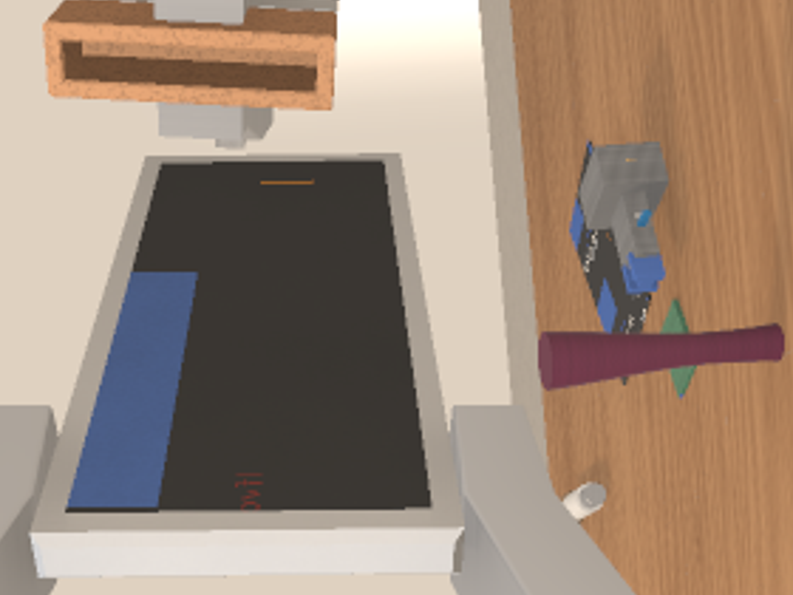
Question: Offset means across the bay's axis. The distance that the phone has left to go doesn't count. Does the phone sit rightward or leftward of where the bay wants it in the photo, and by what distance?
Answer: Rightward, 21.9 mm
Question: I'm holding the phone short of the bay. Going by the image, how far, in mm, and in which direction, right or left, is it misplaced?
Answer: 21.9 mm, right
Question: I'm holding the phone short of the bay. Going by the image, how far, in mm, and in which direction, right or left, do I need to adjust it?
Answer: 21.9 mm, left
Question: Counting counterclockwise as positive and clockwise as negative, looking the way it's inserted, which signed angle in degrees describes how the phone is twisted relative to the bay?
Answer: 3°
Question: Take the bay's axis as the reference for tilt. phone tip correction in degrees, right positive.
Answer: 2
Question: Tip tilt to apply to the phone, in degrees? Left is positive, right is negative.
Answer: -2°
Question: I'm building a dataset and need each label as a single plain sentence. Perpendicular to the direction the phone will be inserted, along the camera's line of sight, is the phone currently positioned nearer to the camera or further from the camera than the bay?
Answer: It is positioned further from the camera.
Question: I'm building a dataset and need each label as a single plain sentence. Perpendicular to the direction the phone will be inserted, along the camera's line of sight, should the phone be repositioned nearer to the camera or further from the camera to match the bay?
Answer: It should be repositioned nearer to the camera.
